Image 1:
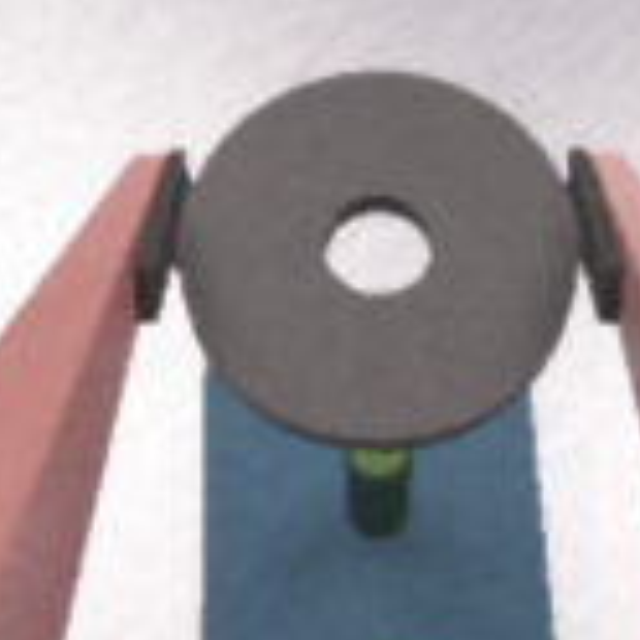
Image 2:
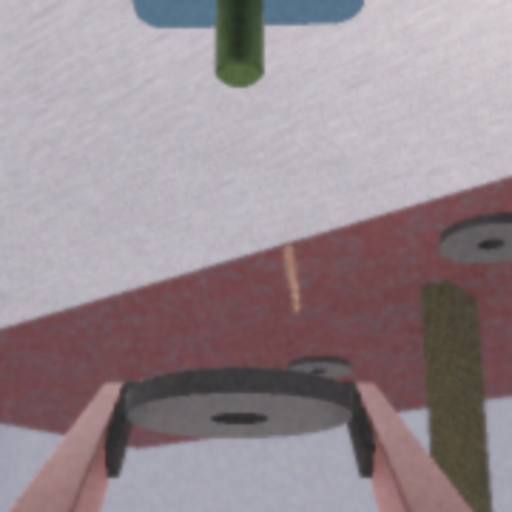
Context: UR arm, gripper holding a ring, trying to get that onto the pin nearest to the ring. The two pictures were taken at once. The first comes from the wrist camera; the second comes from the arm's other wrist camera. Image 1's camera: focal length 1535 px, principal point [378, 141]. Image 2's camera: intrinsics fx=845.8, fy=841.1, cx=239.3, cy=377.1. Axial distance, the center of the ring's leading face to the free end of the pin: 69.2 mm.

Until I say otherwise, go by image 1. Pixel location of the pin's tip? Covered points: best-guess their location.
[378, 444]
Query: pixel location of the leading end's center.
[378, 261]
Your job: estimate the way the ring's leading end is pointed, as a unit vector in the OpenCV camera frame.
[0.00, 0.48, 0.88]
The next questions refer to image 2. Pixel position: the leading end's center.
[239, 395]
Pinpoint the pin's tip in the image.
[239, 75]
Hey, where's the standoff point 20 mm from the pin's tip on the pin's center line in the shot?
[239, 162]
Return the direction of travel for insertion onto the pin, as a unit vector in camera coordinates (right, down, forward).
[0.00, -0.97, 0.25]
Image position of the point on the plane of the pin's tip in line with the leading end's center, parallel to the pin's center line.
[239, 71]
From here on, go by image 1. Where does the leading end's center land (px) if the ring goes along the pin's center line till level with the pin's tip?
[378, 456]
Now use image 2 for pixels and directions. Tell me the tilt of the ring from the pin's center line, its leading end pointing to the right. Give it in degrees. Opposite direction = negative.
0.0
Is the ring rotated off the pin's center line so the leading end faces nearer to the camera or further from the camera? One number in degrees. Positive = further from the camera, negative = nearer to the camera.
0.0
